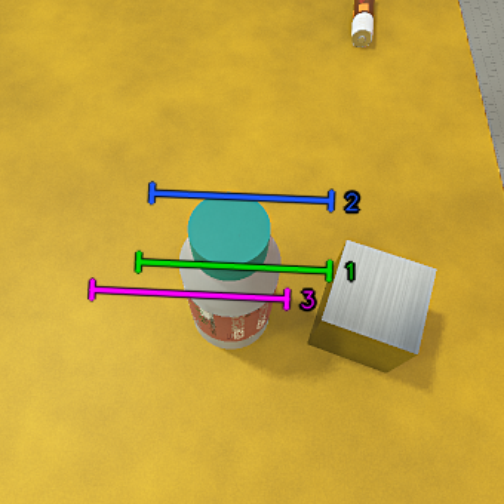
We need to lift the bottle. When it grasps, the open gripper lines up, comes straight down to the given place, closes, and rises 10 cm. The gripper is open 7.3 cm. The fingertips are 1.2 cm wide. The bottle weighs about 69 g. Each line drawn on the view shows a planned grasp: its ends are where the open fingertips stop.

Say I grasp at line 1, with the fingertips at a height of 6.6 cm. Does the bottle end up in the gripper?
Yes
